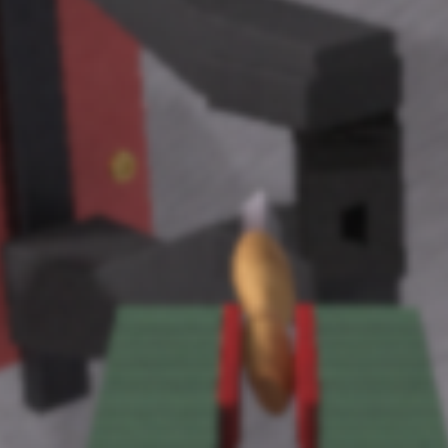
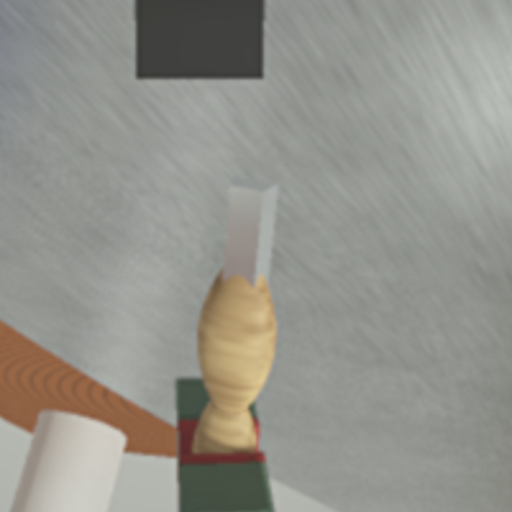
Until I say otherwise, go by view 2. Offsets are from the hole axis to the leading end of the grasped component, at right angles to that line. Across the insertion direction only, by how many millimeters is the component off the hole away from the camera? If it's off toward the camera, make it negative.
-10.2 mm

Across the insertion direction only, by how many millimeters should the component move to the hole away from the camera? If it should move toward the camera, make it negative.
+10.2 mm

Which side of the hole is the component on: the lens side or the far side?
the lens side

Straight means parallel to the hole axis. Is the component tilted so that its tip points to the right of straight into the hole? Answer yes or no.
yes

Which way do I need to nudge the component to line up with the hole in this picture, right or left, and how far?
Left, 5.3 mm
